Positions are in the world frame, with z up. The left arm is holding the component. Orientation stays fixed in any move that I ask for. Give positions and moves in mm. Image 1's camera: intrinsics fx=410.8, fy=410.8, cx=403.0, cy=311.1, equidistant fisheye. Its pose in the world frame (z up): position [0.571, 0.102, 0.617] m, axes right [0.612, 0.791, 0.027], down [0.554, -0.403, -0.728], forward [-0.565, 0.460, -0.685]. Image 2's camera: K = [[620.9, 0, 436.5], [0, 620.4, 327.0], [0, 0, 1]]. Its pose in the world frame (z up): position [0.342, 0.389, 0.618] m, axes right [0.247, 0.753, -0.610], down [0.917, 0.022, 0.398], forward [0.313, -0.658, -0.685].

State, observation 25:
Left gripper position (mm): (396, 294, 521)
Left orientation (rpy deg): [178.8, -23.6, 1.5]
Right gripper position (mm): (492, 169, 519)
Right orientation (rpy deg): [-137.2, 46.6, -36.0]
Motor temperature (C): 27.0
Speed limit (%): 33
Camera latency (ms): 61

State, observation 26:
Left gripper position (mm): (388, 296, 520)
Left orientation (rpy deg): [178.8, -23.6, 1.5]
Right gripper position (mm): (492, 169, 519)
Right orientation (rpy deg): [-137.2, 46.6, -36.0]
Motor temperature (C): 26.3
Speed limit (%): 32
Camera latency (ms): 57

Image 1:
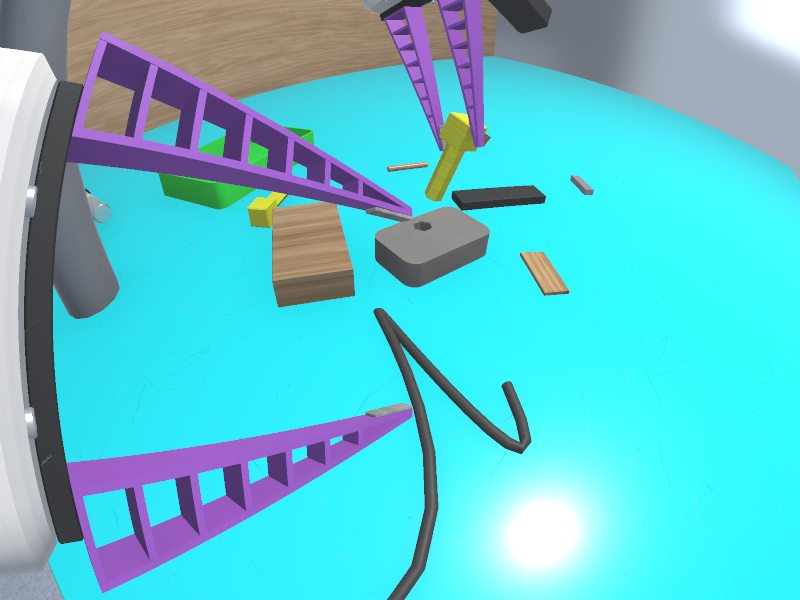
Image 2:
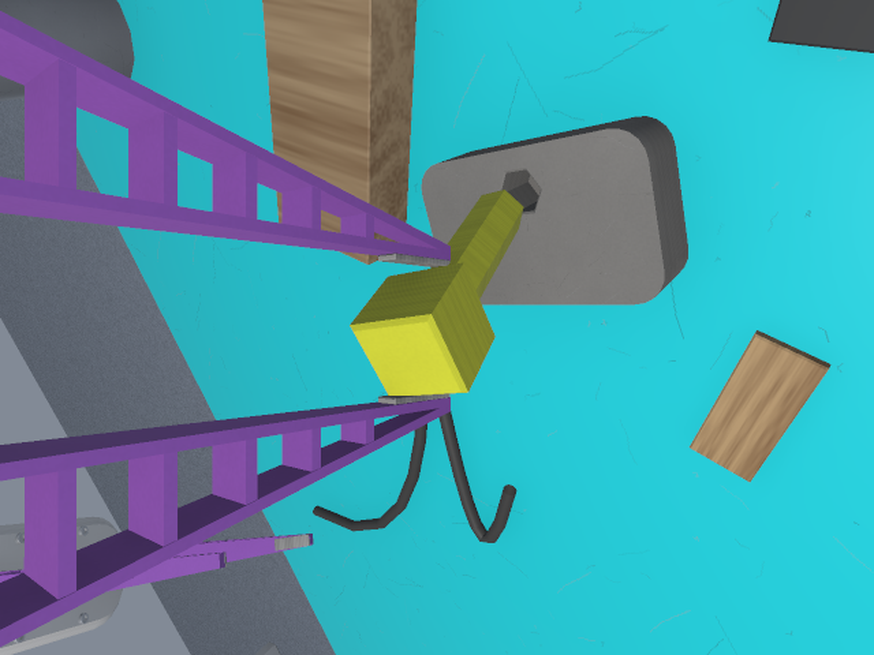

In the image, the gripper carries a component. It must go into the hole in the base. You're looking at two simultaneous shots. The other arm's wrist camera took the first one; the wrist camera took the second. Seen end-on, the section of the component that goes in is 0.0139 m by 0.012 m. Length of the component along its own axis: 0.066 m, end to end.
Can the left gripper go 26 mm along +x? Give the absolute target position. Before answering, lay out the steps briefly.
Now at (388, 296, 520)
Move by (26, 0, 0)
x: 388 + 26 = 414
y: 296 + 0 = 296
z: 520 + 0 = 520
Answer: (414, 296, 520)
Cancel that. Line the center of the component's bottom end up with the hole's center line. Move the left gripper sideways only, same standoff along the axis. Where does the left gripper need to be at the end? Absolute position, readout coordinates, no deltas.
(387, 288, 520)
